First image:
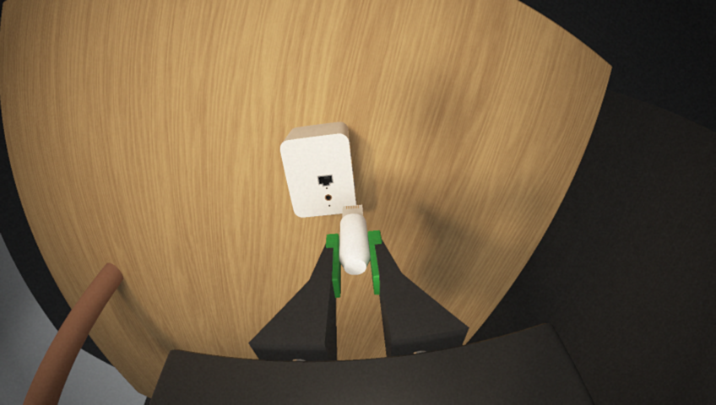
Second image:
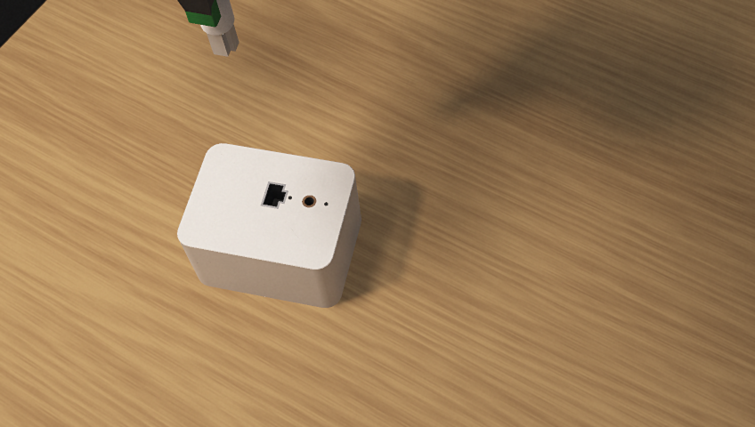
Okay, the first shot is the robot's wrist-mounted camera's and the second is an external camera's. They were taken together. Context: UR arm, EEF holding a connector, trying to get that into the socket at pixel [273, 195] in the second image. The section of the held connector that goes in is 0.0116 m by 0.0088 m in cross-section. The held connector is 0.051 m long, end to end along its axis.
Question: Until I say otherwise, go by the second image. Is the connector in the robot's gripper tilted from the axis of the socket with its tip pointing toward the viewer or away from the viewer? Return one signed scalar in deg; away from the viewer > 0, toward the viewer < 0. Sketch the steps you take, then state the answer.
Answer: Tip at (225,45)
10 mm back along its center line: (220,30)
If it were straight, that would be at (220,30)
The difference has a component of 0.1 px toward the viewer
At about 1.82 px/mm, that's 0.1 / 1.82 = 0.1 mm
Its rear end leans asin(0.1 / 10) = 1° that way, so its tip points away from the viewer
=> +1
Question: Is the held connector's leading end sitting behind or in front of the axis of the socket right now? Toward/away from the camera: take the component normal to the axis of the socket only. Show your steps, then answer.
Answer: The second image: tip at (225,45), socket at (273,195)
The first image: tip at (352,210), socket at (325,179)
Let g be the gap along the axis, d the offset away from the second image's camera, and s the offset to the right in the second image
s ≈ -1.3 mm
In the second image it looks 67.5 mm out along the axis: 0.52 g + 0.85 d = 67.5
In the first image it looks 15.7 mm out along the axis: 0.42 g - 0.65 d + 0.63 s = 15.7
Solving: g = 83.3 mm, d = 28.4 mm
=> behind
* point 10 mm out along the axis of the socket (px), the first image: (324,184)
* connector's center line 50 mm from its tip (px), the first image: (355,266)
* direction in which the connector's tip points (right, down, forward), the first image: [-0.03, -0.46, 0.89]
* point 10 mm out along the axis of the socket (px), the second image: (270,184)
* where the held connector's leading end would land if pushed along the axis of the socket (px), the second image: (257,149)
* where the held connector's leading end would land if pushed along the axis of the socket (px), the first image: (350,160)
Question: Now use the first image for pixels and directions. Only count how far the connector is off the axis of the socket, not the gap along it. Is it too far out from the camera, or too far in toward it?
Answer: Too far in toward the camera, 19.3 mm.
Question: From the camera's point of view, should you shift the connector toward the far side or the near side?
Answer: The far side
